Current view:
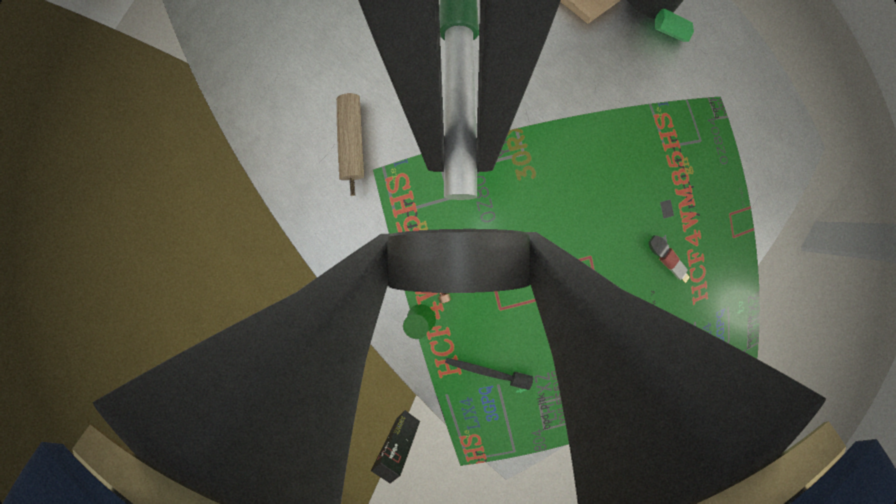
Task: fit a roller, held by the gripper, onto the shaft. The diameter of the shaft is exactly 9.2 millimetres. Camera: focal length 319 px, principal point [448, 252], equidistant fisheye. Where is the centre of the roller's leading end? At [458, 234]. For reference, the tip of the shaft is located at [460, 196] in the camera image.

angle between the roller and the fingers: 65°
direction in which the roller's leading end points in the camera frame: [-0.01, -1.00, 0.01]
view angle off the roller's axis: 86°
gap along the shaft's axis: 10.7 mm
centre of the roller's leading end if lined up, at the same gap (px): [460, 235]

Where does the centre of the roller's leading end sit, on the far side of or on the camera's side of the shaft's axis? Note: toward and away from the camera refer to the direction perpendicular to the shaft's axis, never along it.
camera's side
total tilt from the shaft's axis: 1°
